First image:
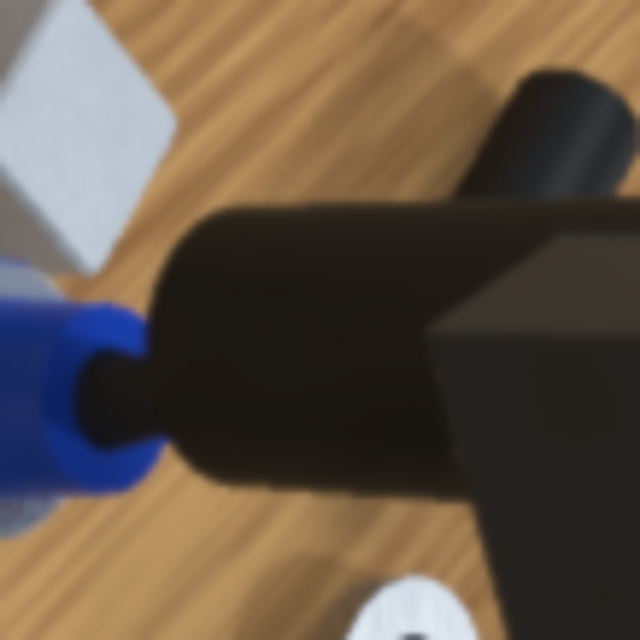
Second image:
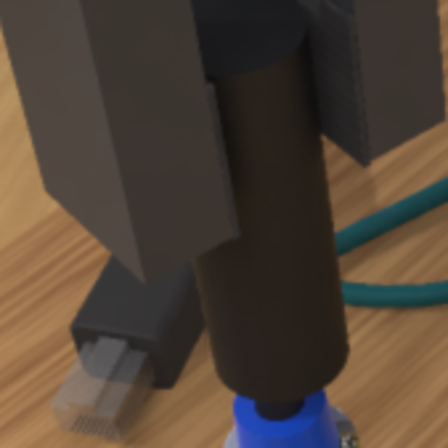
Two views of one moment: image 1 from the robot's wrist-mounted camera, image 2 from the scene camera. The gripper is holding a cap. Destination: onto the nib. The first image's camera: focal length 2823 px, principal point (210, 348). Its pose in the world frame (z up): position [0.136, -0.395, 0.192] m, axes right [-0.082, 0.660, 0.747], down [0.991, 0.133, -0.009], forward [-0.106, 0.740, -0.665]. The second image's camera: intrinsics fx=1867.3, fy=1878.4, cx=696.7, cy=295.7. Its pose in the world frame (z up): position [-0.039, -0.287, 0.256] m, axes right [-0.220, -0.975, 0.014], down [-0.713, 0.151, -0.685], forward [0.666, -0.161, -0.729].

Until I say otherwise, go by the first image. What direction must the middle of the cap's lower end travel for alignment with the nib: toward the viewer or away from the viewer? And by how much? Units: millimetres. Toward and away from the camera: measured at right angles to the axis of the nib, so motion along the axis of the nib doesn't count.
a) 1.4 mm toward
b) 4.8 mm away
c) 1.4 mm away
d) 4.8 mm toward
c

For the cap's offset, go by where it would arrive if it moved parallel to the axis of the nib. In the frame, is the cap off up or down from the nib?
up

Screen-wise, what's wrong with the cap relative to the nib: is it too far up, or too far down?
It's too far up on the screen.

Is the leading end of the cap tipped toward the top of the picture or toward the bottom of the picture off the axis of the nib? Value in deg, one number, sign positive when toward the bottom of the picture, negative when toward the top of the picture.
-2
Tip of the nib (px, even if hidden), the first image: (182, 399)
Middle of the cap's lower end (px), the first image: (239, 346)
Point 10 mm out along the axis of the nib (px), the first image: (312, 400)
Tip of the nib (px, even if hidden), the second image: (272, 370)
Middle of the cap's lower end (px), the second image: (282, 354)
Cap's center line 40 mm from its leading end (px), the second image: (238, 94)
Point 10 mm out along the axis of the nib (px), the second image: (259, 316)
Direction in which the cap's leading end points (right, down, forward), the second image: [-0.04, 0.71, 0.70]
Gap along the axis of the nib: 5.7 mm
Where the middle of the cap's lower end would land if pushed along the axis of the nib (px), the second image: (288, 385)
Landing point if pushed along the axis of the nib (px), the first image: (166, 347)

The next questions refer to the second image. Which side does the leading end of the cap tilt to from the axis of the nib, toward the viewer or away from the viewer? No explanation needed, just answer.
Toward

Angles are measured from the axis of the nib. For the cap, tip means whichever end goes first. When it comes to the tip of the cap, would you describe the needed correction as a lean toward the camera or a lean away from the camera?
Away
